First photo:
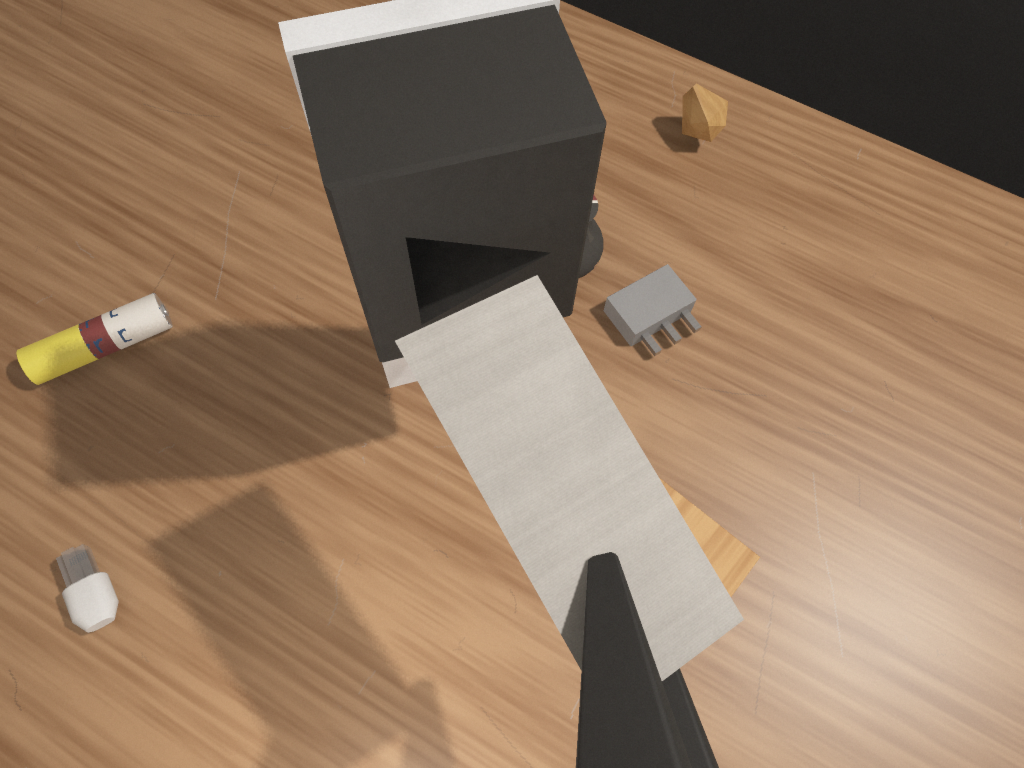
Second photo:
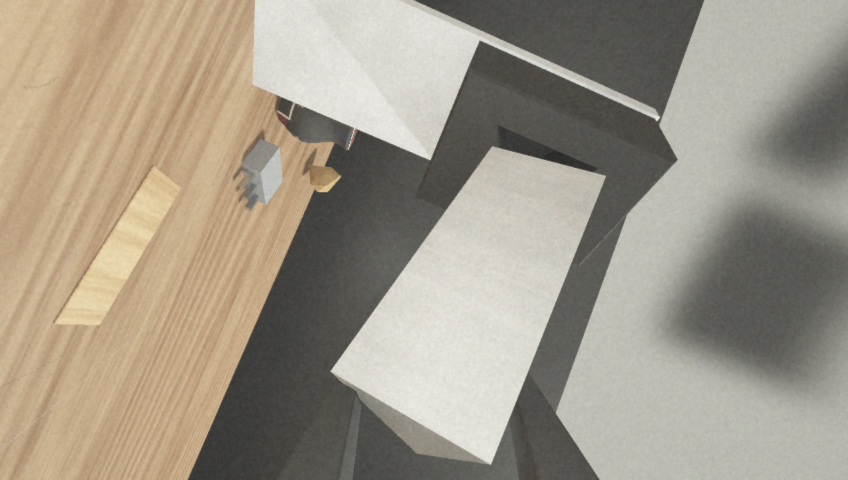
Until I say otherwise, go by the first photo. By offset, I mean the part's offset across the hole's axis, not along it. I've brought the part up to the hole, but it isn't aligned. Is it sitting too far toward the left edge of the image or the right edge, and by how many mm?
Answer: The left edge, 4 mm
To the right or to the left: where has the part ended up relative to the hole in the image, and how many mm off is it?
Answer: To the left, 4 mm
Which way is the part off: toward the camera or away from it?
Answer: Toward the camera, 2 mm.
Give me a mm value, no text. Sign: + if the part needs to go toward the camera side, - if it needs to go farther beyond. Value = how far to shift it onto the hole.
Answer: -2
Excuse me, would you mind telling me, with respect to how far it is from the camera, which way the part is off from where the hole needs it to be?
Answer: Too near the camera
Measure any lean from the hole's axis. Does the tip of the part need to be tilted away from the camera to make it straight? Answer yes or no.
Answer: yes
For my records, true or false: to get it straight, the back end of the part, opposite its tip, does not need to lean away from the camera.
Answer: True
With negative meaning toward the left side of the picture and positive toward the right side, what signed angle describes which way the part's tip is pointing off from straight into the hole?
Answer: -13°
